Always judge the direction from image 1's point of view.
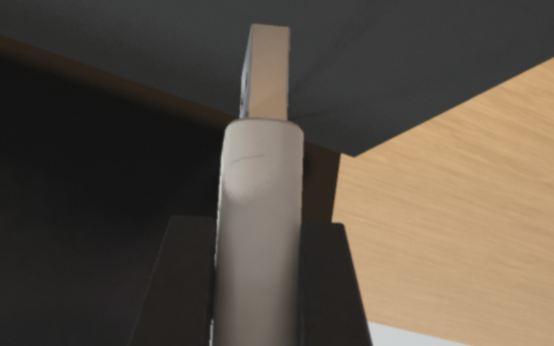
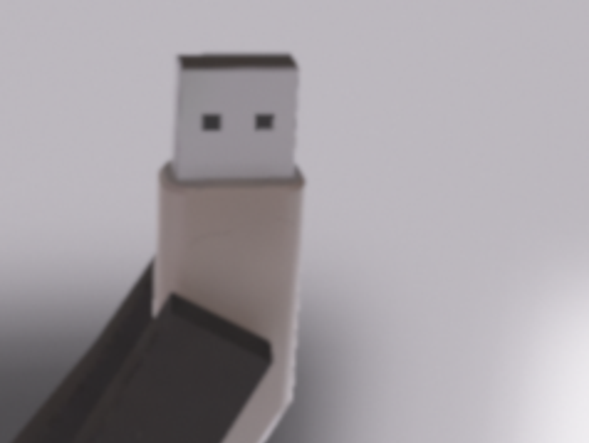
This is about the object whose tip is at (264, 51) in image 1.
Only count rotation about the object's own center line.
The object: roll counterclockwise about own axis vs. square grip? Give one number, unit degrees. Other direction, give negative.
-5.8
